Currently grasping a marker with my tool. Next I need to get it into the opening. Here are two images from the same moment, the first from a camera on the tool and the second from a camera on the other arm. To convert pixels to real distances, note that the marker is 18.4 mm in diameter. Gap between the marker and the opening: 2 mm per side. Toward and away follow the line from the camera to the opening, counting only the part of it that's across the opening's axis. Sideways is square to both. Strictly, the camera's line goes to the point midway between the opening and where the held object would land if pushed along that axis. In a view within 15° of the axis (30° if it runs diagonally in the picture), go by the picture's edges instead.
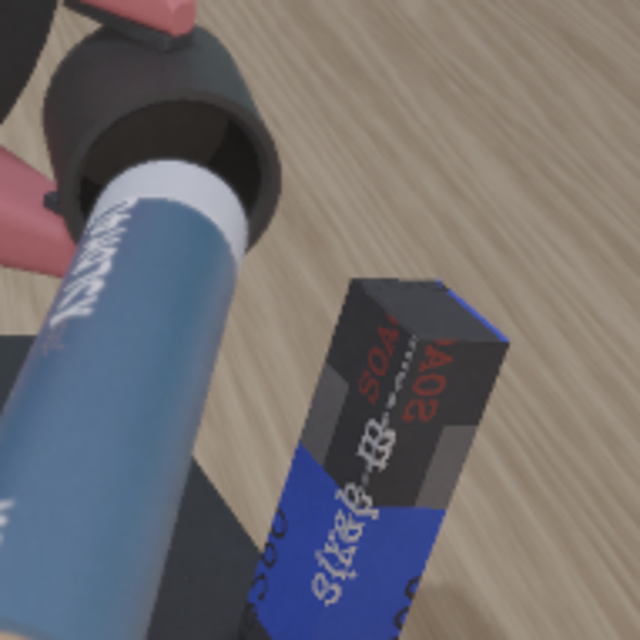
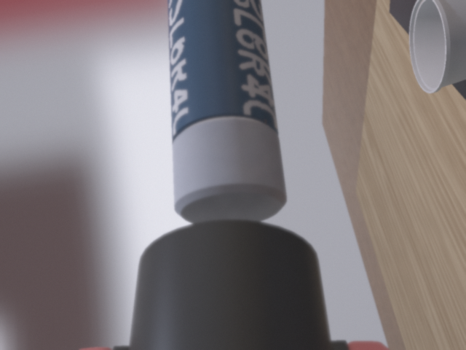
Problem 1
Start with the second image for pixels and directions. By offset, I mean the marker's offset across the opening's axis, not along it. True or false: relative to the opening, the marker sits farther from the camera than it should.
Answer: False
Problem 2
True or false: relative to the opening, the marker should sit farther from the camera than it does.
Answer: True
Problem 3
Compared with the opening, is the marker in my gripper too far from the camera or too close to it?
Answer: It's too close to the camera.
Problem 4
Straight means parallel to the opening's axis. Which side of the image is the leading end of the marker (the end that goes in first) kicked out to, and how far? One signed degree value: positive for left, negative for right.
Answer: -3°
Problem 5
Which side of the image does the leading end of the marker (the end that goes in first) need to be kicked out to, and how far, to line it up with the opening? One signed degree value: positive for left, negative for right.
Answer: 3°
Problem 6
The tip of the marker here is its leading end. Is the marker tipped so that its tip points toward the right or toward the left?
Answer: Its tip points toward the right.
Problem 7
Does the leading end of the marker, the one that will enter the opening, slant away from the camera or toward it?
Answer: away
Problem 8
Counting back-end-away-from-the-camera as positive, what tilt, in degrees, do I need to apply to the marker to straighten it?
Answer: 17 degrees
